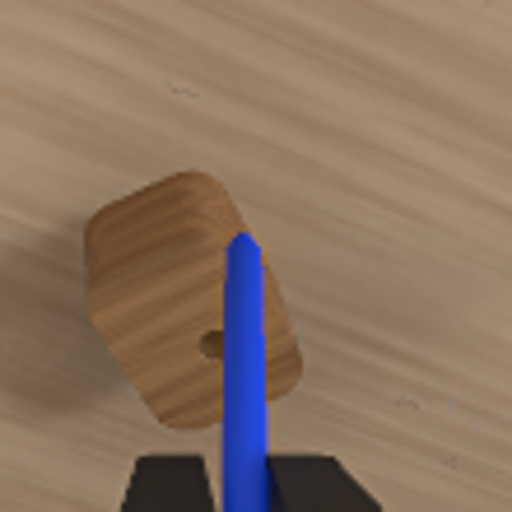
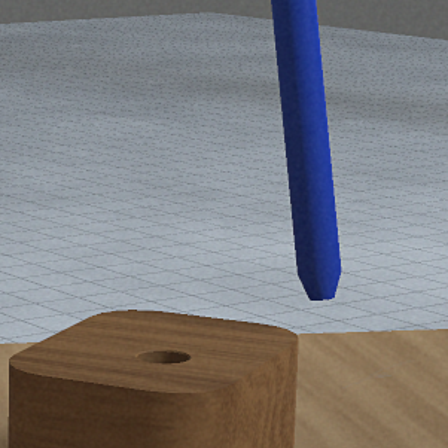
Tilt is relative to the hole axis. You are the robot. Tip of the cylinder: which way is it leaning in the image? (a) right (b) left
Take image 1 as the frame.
a

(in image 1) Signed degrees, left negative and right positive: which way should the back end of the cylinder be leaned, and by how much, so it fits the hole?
+9°

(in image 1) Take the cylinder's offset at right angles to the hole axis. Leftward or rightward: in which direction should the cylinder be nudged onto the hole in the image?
Leftward

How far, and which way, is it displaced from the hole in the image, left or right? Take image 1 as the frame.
8.5 mm right

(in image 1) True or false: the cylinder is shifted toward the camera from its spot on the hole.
True

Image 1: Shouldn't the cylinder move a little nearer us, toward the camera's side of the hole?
No
